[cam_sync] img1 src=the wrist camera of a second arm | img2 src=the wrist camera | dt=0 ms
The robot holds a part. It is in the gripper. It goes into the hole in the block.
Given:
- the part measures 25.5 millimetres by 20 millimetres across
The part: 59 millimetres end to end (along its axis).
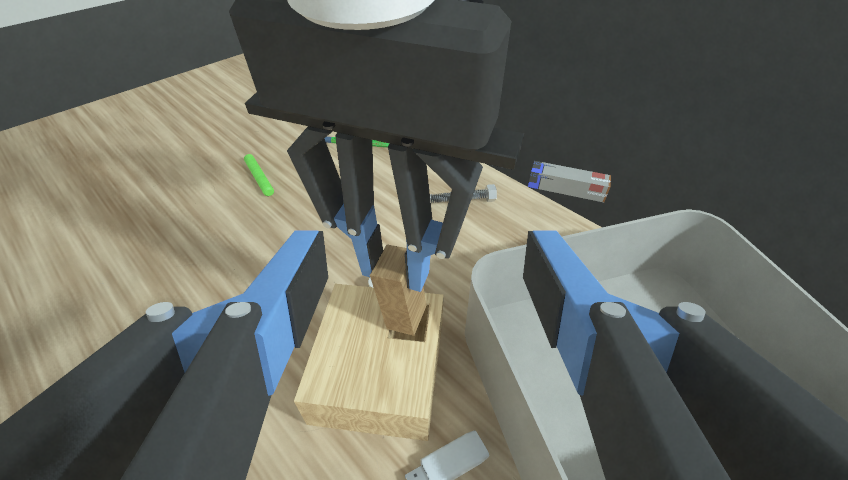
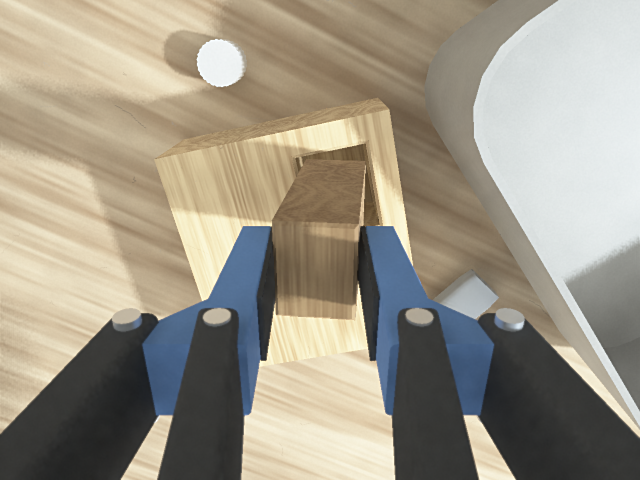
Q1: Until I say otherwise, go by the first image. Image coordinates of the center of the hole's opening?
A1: (408, 319)
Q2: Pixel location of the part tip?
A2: (407, 317)
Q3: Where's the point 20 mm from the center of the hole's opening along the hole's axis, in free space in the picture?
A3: (408, 303)
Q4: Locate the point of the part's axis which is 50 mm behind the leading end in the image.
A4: (395, 271)
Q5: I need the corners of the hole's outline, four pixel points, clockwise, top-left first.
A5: (395, 300), (429, 304), (423, 340), (387, 336)
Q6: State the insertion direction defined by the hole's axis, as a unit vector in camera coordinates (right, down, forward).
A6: [0.00, 0.69, 0.73]
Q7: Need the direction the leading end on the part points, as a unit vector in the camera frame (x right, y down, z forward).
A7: [0.11, 0.69, 0.72]
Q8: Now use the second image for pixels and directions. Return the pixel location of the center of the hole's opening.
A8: (338, 193)
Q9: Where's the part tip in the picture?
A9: (335, 195)
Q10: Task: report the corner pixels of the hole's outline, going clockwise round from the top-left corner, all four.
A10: (295, 158), (365, 144), (380, 225), (313, 238)
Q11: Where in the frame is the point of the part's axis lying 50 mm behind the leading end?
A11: (318, 257)
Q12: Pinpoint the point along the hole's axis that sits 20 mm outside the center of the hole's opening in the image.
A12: (340, 211)
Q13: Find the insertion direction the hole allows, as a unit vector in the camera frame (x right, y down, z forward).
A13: [0.01, -0.38, 0.93]
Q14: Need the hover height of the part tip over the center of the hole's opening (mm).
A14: 2.5 mm
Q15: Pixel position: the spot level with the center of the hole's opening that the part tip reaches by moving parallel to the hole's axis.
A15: (335, 193)
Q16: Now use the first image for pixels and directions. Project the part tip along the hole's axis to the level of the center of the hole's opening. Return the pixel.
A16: (407, 319)
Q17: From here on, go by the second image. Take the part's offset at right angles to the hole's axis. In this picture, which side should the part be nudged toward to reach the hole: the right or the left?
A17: It should be nudged toward the right.
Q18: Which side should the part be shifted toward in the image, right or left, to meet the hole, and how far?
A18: Right, 1.2 mm
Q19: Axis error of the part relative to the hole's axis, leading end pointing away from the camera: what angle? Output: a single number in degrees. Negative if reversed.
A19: -1
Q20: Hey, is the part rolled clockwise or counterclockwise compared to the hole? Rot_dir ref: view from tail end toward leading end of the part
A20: Clockwise
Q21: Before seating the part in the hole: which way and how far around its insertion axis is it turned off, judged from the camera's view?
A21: clockwise 12°
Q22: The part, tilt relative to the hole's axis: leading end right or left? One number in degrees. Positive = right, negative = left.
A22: 6
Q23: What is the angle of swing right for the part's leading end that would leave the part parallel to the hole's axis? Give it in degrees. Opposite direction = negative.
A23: -6
